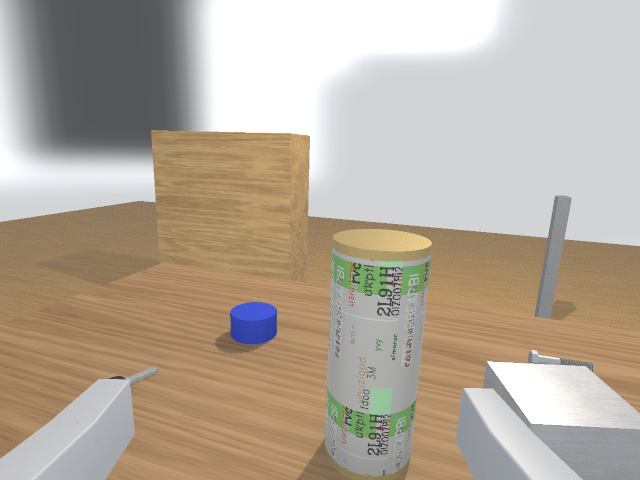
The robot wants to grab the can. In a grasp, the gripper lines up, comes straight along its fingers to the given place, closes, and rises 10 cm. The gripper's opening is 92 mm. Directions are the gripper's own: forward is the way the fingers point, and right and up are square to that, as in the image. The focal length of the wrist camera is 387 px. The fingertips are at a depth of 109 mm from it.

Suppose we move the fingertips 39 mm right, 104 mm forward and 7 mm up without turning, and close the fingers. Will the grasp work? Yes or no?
Yes

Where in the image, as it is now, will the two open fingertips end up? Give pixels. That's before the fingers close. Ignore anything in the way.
(294, 272) and (464, 277)

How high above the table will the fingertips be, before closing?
115 mm
